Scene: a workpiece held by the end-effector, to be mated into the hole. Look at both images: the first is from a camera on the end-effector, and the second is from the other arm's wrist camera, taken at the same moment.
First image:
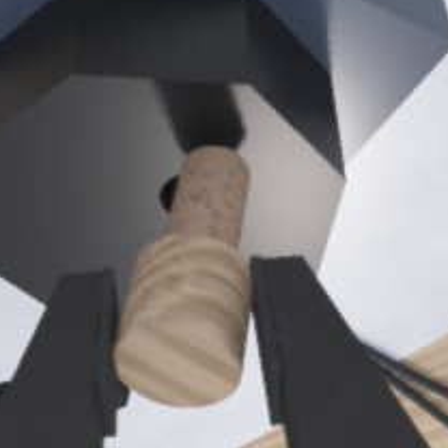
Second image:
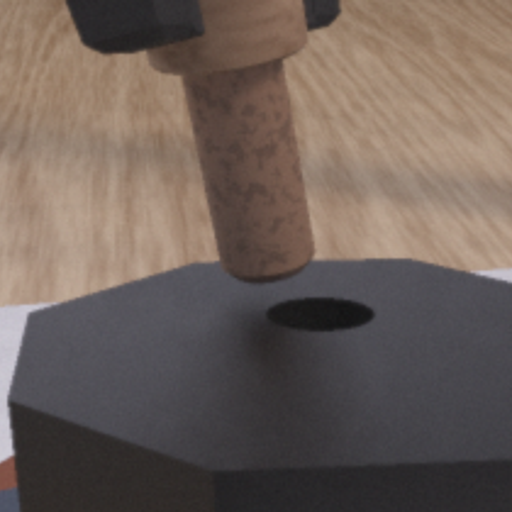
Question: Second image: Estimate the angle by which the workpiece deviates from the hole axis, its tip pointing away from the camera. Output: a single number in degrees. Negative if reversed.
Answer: 4
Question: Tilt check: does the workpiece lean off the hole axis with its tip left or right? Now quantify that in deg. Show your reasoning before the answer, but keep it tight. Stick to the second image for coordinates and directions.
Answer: Tip at (270, 270)
30 mm back along its center line: (229, 52)
If it were straight, that would be at (264, 47)
The difference has a component of 35.2 px left
At about 7.68 px/mm, that's 35.2 / 7.68 = 4.6 mm
Its rear end leans asin(4.6 / 30) = 9° that way, so its tip points right
Answer: Right, 9 degrees
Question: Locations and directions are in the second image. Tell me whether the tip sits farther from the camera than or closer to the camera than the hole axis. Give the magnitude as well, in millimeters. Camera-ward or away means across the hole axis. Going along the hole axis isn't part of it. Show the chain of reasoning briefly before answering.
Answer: The second image: tip at (270, 270), hole at (320, 313)
The first image: tip at (217, 167), hole at (195, 197)
Let g be the gap along the axis, d the offset away from the second image's camera, and s the offset to the right in the second image
s ≈ -6.8 mm
In the second image it looks 6.1 mm out along the axis: 0.95 g + 0.31 d + 0.01 s = 6.1
In the first image it looks 4.3 mm across the axis (right is positive): 0.81 d + 0.58 s = 4.3
Solving: g = 3.2 mm, d = 10.2 mm
Answer: Farther, 10.2 mm
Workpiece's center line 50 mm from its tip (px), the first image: (175, 367)
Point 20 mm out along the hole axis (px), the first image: (195, 271)
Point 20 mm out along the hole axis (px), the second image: (319, 165)
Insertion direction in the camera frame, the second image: [-0.03, 0.88, 0.47]
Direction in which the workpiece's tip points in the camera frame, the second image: [0.11, 0.83, 0.54]
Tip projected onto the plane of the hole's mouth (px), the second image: (271, 291)
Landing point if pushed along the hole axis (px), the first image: (216, 156)
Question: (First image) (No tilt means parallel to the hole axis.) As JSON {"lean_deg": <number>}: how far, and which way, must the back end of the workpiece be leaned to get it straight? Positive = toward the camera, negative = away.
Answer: {"lean_deg": -5}
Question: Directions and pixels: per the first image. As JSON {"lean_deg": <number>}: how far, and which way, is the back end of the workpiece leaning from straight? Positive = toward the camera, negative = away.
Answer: {"lean_deg": 5}
